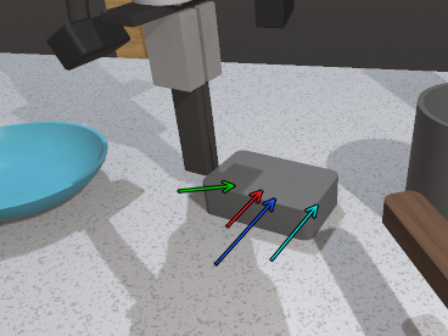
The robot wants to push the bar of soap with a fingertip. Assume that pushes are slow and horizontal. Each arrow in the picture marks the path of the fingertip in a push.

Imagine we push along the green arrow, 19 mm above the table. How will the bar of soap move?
It slides along with almost no turn.
